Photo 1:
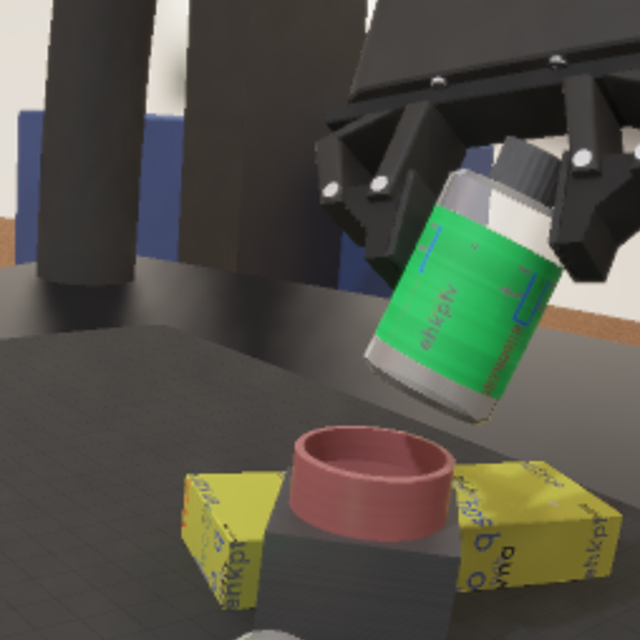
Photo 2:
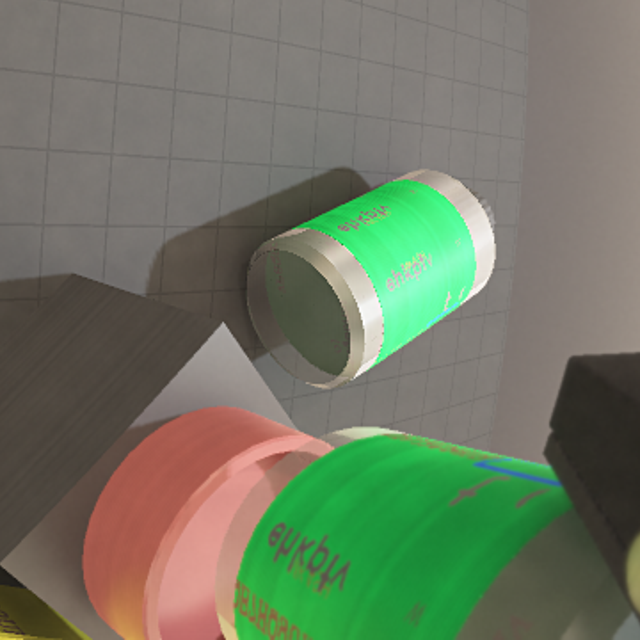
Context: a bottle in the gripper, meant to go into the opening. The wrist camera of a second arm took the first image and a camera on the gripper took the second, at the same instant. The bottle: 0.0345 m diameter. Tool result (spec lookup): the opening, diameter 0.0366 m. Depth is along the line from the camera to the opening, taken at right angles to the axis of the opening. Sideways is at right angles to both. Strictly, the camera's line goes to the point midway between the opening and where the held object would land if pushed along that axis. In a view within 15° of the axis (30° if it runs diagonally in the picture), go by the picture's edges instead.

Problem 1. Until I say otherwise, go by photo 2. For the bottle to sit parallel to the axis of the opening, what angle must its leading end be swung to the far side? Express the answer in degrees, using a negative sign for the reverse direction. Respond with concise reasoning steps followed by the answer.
If it were straight, the bottle would be seen about 56° from end-on
It's seen about 35° from end-on
Its tail end leans 56 - 35 = 21° to the near side, so its leading end points to the far side
So: -21
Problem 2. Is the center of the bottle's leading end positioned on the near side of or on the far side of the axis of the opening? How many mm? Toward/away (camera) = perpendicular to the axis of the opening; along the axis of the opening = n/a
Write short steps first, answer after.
Photo 2: leading end at [342, 561], opening at [263, 569]
Photo 1: leading end at [423, 394], opening at [375, 451]
Let g be the gap along the axis, d the offset away from photo 2's camera, and s the offset downward in photo 2
s ≈ -5.9 mm
In photo 2 it looks 7.7 mm out along the axis: 0.79 g + 0.62 d + 0.02 s = 7.7
In photo 1 it looks 10.0 mm across the axis (right is positive): -0.98 d - 0.21 s = 10.0
Solving: g = 16.9 mm, d = -8.9 mm
So: Near side, 8.9 mm
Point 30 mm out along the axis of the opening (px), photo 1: [389, 333]
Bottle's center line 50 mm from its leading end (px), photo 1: [514, 206]
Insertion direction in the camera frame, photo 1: [-0.03, 0.96, 0.26]
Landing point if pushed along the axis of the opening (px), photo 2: [250, 513]
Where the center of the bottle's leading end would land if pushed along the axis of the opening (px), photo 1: [414, 461]
